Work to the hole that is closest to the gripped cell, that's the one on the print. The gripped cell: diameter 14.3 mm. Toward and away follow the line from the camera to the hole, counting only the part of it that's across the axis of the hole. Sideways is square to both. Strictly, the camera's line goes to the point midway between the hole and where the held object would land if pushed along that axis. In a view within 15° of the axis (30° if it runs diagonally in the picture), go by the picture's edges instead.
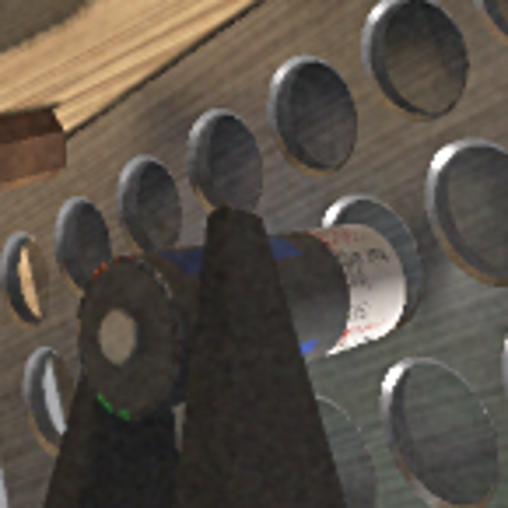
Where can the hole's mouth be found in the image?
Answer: (368, 261)

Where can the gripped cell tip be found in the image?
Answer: (359, 279)

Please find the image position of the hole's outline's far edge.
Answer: (329, 276)

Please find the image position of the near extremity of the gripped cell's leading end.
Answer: (402, 264)

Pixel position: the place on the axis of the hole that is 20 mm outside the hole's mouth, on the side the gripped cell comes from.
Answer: (279, 294)

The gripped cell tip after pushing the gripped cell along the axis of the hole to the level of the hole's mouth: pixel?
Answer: (381, 271)

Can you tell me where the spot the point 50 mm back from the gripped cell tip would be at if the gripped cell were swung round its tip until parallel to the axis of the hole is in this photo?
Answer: (75, 389)

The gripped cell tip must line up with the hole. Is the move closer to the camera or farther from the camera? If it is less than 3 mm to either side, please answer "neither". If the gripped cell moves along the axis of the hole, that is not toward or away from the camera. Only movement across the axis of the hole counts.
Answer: neither

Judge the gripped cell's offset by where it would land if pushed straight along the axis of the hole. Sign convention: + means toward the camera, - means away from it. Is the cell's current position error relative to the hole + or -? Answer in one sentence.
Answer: The error is +.

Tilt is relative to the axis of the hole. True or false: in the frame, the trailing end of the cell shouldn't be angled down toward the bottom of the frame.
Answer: False

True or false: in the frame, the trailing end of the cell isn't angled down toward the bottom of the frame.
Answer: True

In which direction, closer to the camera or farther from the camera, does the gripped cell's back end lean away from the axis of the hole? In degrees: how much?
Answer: Closer, 10°

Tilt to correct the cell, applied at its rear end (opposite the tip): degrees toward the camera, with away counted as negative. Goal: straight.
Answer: -10°

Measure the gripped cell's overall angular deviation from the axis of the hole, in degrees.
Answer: 11°
